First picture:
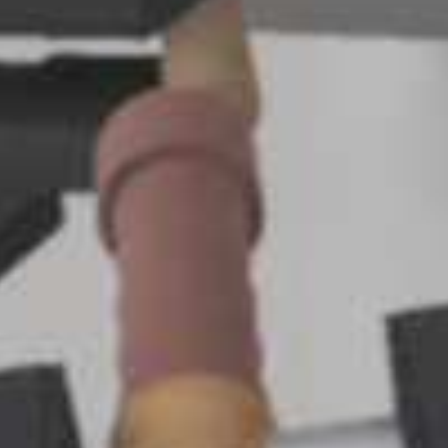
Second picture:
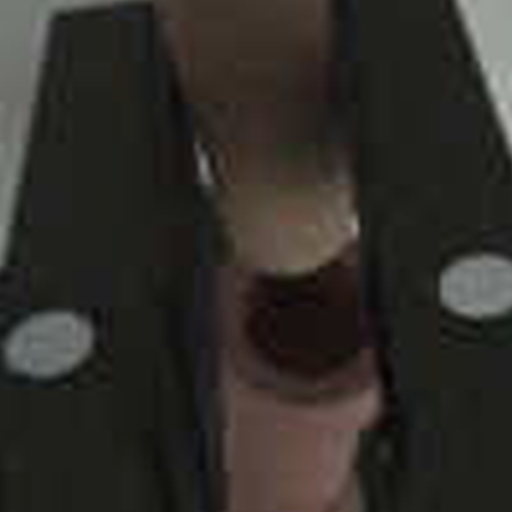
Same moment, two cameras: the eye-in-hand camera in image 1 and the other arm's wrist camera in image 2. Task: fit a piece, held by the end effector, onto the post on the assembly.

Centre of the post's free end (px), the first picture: (214, 113)
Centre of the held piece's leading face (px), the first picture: (177, 157)
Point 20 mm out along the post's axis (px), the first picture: (225, 188)
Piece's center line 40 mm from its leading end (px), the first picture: (192, 397)
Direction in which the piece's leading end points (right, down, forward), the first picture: [-0.09, -0.55, 0.83]
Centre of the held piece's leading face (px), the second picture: (308, 313)
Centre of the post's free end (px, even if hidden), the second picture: (290, 218)
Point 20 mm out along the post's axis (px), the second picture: (307, 298)
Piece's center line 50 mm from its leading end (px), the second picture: (284, 479)
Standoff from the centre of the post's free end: 11.1 mm
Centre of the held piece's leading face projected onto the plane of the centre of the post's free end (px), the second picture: (299, 269)
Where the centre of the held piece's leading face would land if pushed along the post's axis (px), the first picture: (174, 118)

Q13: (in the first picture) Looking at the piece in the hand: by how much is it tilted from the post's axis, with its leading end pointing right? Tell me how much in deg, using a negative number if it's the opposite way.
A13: 1

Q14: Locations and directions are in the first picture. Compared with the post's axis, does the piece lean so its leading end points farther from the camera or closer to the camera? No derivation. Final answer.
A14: Closer

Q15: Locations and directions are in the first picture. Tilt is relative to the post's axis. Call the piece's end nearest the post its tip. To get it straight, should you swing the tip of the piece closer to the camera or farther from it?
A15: farther

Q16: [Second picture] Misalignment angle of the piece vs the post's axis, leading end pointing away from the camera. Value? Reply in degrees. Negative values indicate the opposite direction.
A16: 0
